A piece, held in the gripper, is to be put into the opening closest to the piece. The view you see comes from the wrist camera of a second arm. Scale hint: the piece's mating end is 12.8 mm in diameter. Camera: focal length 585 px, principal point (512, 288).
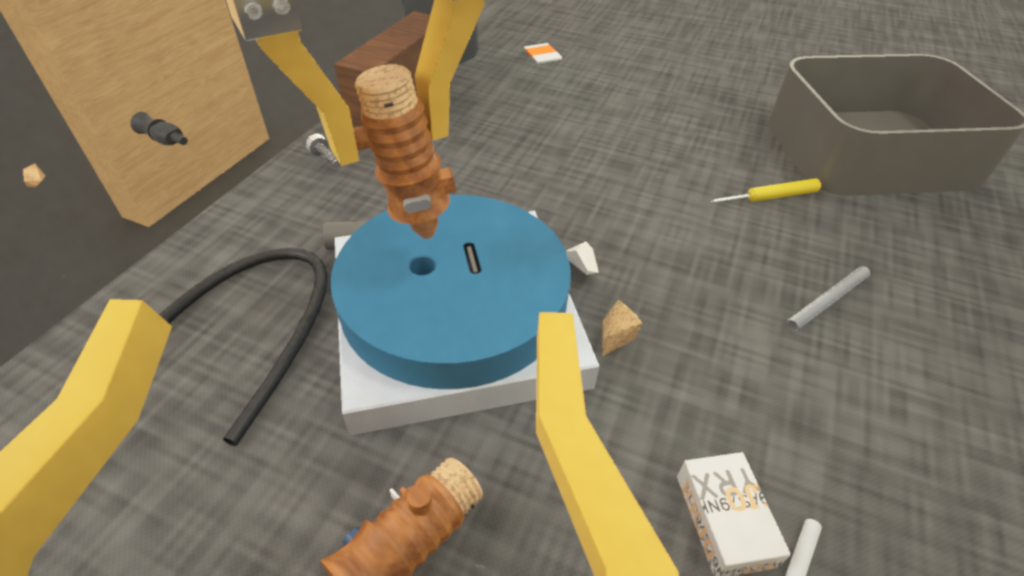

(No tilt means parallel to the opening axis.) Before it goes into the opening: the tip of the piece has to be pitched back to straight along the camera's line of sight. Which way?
Away from the lens
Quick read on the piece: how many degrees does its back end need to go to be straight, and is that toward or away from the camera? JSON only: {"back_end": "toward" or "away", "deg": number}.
{"back_end": "toward", "deg": 2.2}
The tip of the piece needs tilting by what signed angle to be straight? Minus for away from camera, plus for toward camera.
-2.2°
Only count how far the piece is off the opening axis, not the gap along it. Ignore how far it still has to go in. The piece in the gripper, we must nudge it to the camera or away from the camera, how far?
Away from the camera, 2.9 mm.
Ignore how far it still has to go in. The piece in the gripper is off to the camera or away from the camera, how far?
To the camera, 2.9 mm.
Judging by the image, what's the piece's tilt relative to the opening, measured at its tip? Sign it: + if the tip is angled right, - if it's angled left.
7.7°
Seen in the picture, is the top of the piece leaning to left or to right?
left
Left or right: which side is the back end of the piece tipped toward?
Left
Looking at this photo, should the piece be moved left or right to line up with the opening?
It should be moved left.
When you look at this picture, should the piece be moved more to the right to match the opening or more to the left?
left
